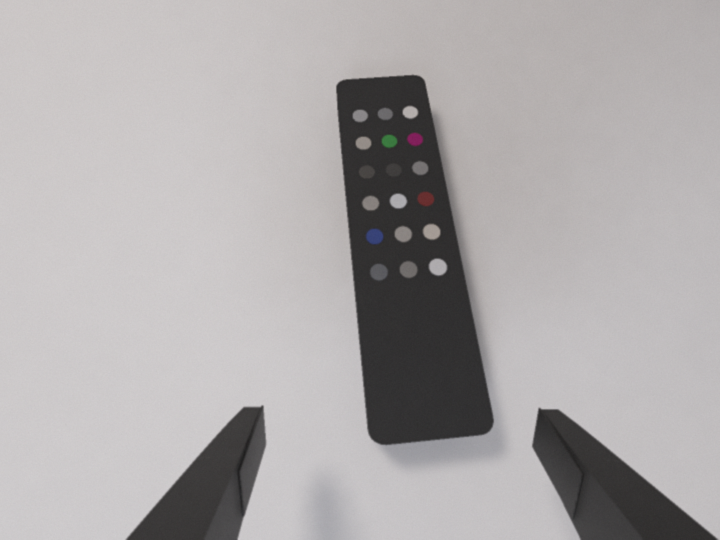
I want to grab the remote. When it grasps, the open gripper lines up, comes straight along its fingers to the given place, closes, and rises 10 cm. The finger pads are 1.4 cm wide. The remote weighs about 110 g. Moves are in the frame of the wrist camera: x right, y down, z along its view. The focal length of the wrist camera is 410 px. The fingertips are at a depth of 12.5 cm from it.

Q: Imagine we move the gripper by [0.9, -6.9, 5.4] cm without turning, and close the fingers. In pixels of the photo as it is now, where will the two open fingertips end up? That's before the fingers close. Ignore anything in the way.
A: [315, 219] and [503, 221]

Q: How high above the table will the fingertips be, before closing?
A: 1.4 cm

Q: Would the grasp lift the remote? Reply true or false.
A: true
